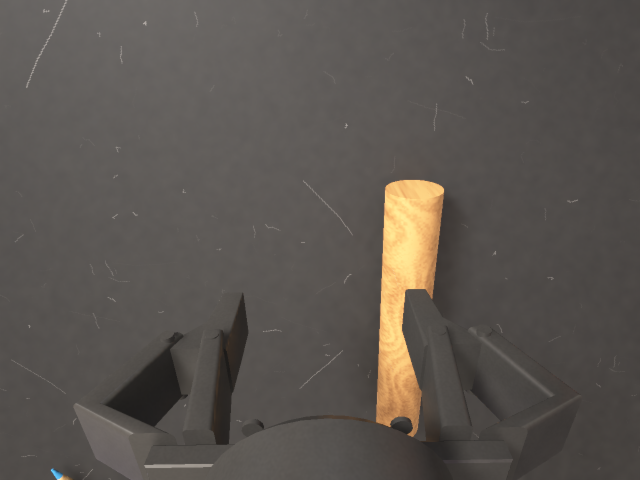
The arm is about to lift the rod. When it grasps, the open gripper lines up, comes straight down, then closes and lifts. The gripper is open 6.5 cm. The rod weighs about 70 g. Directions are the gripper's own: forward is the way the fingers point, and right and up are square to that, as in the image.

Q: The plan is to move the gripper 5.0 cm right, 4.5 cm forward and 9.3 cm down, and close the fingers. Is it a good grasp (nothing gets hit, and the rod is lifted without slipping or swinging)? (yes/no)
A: no

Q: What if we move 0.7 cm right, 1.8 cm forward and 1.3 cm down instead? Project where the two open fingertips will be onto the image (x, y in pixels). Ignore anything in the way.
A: [270, 312] and [408, 309]

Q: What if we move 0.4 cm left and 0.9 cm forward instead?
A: [239, 300] and [389, 298]

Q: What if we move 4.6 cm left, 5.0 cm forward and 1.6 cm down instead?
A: [181, 282] and [300, 280]

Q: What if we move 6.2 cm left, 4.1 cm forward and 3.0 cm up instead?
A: [123, 211] and [260, 208]

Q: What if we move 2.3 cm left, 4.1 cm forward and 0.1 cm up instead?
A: [214, 262] and [343, 259]

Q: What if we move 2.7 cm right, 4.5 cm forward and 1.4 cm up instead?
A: [312, 233] and [442, 230]

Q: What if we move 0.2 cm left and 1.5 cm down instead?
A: [245, 342] and [396, 339]

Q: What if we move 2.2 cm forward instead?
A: [253, 284] and [394, 281]
